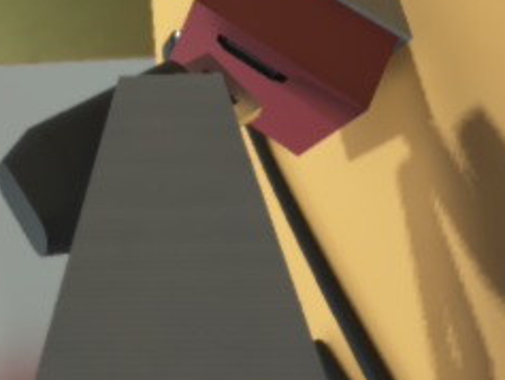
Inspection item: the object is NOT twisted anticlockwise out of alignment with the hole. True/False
False
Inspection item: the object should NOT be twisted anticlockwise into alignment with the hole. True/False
True
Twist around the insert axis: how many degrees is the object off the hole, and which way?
11°, counterclockwise
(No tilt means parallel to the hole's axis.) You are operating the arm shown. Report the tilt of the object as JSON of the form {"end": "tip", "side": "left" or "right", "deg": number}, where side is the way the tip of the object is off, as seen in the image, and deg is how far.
{"end": "tip", "side": "right", "deg": 22}
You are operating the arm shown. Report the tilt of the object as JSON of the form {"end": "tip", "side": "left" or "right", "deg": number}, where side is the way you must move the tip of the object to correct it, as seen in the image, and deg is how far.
{"end": "tip", "side": "left", "deg": 22}
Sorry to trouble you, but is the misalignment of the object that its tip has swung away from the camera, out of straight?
Yes
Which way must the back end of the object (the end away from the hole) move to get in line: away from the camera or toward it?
Away from the camera
